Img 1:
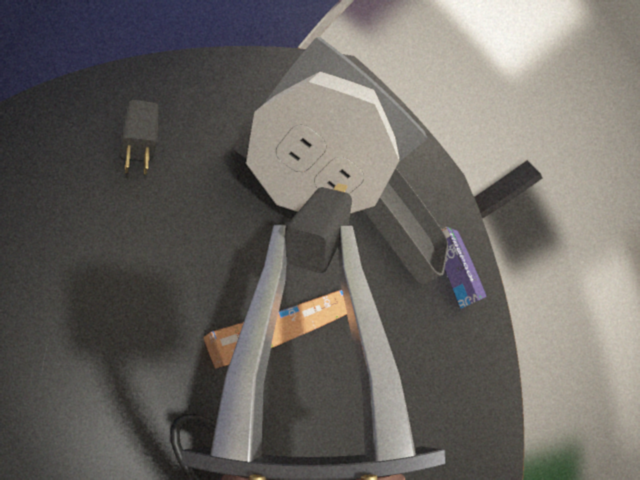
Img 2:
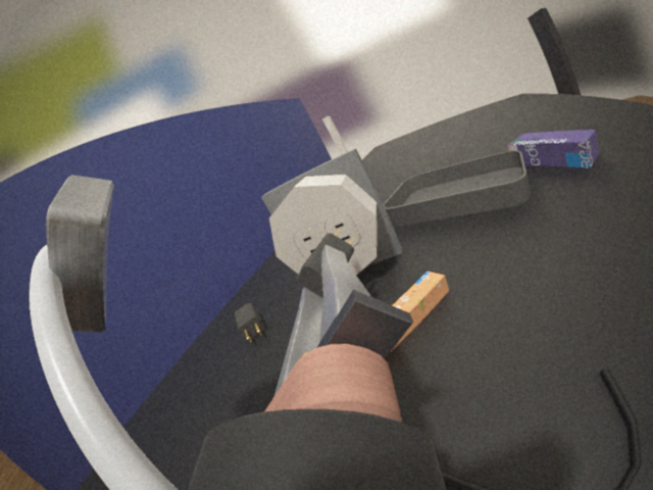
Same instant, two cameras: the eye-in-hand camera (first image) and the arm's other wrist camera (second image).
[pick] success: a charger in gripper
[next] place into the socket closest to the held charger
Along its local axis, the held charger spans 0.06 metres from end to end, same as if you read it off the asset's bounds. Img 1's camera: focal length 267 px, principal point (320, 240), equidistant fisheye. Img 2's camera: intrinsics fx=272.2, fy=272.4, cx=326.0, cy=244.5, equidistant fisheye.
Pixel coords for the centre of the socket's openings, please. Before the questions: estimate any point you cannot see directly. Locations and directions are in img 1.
(338, 179)

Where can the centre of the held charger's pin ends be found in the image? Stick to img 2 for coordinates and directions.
(344, 236)

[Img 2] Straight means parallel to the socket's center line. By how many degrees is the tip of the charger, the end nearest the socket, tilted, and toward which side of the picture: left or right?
9° to the right

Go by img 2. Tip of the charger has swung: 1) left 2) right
2

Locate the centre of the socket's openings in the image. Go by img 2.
(342, 232)

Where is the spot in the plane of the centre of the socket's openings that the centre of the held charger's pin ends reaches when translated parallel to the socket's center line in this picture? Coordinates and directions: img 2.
(346, 229)

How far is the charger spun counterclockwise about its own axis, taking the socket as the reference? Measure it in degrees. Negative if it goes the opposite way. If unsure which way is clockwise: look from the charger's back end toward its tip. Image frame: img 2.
+37

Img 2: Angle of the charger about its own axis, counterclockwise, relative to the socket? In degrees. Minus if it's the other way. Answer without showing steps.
+37

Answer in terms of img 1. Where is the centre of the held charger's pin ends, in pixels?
(341, 194)

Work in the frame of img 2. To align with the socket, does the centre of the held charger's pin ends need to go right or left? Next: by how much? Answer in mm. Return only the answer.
Left, 3 mm

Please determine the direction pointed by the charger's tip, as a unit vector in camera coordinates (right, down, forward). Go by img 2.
[0.37, -0.52, 0.77]

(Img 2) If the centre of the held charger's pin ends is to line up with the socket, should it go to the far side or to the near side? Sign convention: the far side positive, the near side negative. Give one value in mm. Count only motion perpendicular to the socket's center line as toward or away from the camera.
+3

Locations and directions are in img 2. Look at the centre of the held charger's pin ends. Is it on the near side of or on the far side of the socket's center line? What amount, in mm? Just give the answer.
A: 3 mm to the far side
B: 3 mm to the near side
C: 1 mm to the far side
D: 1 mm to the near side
B

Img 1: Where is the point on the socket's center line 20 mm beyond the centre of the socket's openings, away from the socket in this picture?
(335, 196)

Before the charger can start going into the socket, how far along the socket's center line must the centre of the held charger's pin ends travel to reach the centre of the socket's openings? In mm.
13 mm

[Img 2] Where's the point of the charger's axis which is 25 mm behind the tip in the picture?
(334, 252)

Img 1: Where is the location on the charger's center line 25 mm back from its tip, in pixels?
(329, 213)

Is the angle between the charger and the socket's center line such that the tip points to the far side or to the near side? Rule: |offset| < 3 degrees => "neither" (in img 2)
Near side

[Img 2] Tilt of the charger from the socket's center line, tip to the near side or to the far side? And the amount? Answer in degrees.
Near side, 9 degrees

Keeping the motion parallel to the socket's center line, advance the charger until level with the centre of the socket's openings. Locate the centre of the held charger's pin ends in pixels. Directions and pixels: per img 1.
(343, 182)

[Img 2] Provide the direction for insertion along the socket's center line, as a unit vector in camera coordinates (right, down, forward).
[0.18, -0.44, 0.88]

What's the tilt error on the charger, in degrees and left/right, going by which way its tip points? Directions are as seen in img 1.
11° right

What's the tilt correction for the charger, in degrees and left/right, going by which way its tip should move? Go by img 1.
11° left
